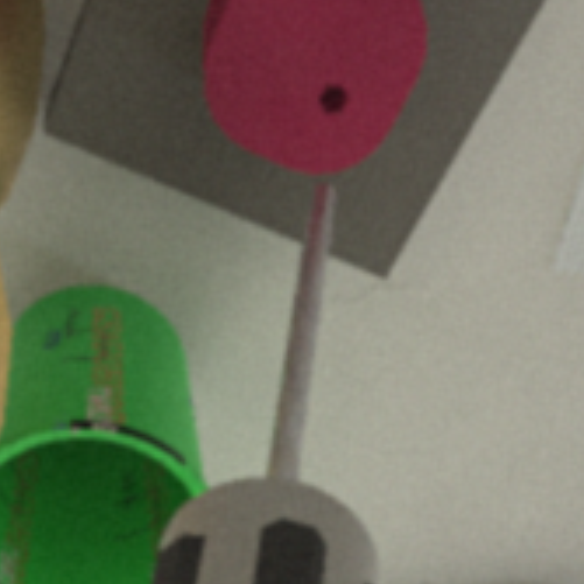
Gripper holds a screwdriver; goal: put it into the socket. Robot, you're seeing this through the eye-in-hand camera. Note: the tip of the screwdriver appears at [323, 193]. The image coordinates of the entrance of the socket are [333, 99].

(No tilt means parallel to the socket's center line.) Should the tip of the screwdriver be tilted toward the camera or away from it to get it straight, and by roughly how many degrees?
Toward the camera, 4°
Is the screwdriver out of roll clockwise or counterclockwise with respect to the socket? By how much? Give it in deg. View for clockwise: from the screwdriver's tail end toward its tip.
Unclear from this view: probably between 11 degrees clockwise and 21 degrees counterclockwise. A closer look or another angle would help.
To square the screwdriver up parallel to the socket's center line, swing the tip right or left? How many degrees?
7 degrees left
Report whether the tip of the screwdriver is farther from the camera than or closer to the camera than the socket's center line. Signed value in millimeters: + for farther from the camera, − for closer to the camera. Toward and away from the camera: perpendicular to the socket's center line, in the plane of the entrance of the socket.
+6.7
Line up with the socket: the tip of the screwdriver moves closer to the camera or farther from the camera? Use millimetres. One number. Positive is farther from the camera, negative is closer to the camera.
-6.7
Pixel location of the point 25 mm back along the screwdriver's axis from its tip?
[308, 296]
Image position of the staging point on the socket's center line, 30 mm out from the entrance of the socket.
[353, 227]
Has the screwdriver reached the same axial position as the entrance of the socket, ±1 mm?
no
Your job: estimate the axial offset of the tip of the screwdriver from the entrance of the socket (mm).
8.1
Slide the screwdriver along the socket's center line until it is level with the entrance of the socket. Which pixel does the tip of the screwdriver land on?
[319, 161]
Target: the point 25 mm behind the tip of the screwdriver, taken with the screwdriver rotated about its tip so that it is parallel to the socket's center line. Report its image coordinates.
[338, 306]
